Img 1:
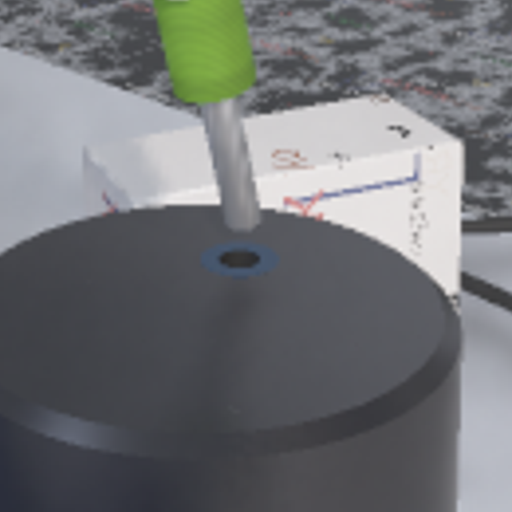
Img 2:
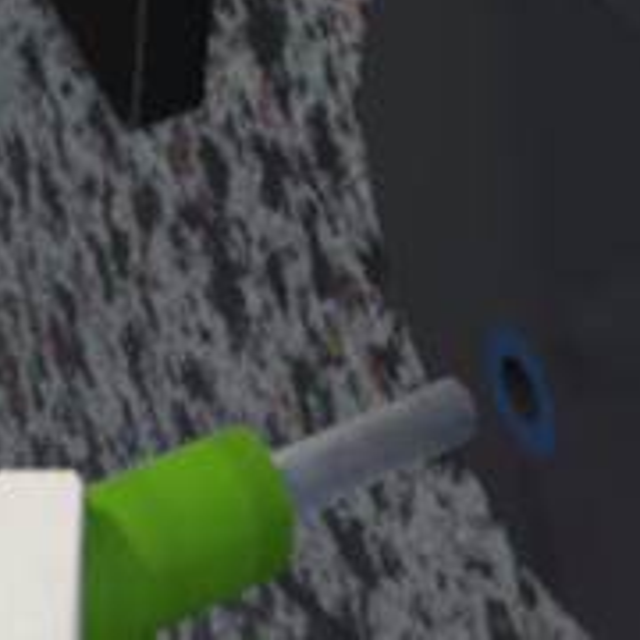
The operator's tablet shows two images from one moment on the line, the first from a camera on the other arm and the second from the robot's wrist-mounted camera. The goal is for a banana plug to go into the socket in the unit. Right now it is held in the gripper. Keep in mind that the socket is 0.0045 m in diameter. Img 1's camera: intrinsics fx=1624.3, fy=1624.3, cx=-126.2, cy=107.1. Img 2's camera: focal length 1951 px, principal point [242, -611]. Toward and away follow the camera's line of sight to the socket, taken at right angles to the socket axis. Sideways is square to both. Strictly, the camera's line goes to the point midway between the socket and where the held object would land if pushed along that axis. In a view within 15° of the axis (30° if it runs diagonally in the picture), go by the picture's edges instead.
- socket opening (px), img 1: [239, 259]
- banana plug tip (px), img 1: [244, 224]
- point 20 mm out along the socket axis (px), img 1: [235, 89]
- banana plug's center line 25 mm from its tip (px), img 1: [202, 22]
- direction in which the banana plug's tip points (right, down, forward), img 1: [0.27, 0.85, 0.44]
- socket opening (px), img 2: [520, 388]
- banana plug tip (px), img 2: [463, 405]
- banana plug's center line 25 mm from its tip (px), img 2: [158, 541]
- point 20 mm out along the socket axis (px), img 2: [265, 505]
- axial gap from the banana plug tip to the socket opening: 4.3 mm
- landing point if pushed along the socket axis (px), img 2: [515, 382]
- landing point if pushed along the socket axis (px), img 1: [245, 259]
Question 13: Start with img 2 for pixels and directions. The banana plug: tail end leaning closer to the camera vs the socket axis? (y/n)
yes
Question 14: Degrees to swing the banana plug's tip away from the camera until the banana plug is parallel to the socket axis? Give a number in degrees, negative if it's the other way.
-12
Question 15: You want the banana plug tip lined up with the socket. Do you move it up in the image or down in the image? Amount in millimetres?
down, 0.5 mm
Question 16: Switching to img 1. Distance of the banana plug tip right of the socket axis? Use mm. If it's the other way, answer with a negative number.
+0.6
